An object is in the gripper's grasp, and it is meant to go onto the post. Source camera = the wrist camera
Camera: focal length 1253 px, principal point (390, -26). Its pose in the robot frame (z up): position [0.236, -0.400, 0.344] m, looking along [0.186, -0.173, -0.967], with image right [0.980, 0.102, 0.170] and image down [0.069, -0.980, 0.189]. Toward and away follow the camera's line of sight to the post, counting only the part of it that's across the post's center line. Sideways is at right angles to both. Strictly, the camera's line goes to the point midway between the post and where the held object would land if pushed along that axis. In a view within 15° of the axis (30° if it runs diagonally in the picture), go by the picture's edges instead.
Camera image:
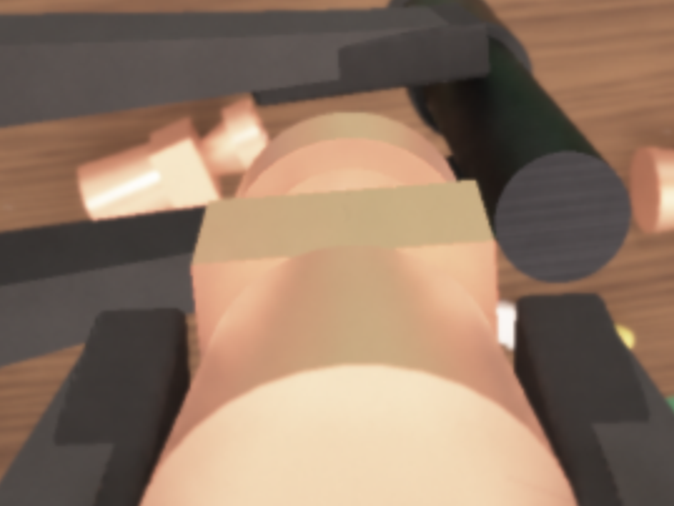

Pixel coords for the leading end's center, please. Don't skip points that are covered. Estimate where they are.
(349, 221)
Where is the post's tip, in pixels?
(563, 218)
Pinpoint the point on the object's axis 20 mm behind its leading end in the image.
(351, 313)
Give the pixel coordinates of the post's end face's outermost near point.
(537, 158)
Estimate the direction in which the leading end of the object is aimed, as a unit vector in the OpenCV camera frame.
[-0.04, -0.20, 0.98]
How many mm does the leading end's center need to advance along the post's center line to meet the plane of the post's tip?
1 mm
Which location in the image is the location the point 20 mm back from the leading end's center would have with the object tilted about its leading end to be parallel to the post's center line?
(370, 312)
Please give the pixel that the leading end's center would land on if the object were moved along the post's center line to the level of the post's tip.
(348, 217)
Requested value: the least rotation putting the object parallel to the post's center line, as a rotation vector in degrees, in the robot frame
[-1, 5, 0]
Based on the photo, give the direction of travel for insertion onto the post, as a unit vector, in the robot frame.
[0.05, 0.01, -1.00]
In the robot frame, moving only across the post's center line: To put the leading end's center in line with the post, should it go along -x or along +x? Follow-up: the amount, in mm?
22 mm +x
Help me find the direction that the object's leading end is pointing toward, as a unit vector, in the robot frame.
[0.13, 0.02, -0.99]
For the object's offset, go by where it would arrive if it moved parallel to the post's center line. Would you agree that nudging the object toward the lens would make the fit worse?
Yes
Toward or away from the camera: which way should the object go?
Away from the camera
